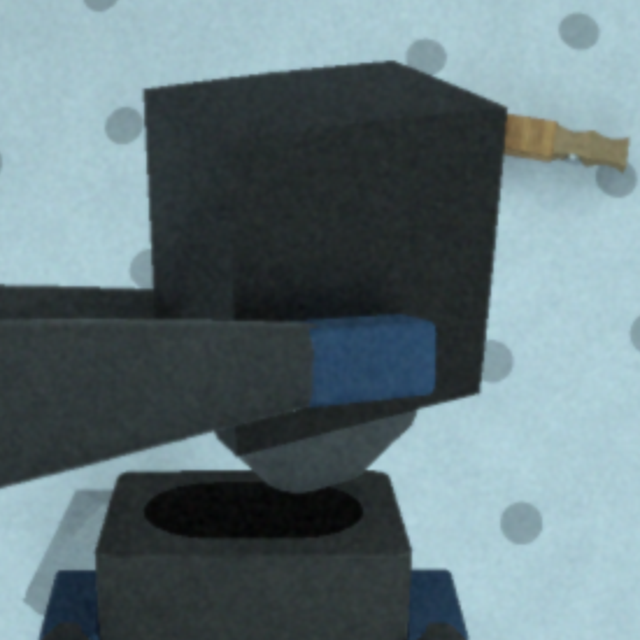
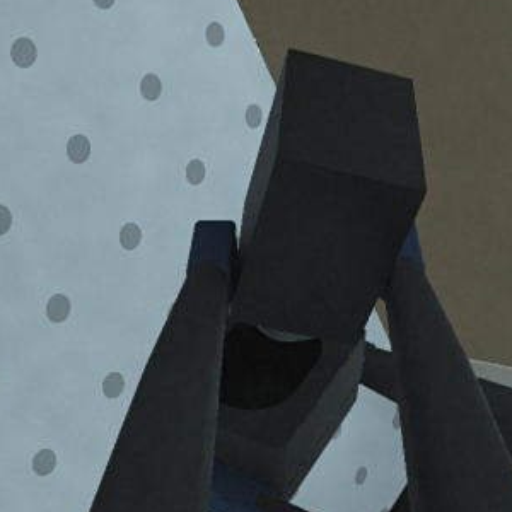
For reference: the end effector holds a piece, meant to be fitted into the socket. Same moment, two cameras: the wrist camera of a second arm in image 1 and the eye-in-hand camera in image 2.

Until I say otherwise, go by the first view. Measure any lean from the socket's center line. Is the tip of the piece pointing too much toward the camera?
No
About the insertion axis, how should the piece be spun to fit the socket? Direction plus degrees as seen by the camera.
CW 26°
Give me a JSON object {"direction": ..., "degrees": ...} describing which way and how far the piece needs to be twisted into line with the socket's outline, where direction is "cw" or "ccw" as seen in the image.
{"direction": "cw", "degrees": 26}
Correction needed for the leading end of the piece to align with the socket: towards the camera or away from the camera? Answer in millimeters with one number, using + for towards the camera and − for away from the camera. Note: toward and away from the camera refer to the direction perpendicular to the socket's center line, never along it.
0.7
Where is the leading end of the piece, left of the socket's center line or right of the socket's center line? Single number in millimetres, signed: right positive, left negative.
9.1
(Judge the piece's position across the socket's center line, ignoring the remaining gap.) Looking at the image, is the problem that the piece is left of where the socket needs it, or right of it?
It's right of it.
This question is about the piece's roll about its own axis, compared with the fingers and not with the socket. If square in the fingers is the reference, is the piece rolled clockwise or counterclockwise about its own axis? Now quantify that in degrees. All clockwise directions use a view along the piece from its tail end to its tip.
clockwise, 3°
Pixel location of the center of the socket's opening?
(253, 508)
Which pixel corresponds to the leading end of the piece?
(314, 466)
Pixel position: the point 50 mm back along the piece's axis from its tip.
(322, 142)
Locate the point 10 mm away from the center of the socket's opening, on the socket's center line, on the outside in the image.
(253, 446)
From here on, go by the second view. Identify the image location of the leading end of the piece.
(280, 313)
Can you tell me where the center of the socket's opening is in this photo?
(262, 358)
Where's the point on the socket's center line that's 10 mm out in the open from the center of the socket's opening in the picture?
(263, 325)
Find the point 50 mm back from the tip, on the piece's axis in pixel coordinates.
(342, 140)
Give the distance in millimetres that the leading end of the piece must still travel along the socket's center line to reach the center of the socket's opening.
6.6 mm
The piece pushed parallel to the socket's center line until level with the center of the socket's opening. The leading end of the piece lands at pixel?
(279, 334)
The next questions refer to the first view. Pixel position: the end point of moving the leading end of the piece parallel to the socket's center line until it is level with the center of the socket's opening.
(313, 507)
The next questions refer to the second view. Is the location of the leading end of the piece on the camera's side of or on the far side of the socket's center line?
far side
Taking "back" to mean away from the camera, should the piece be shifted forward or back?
forward
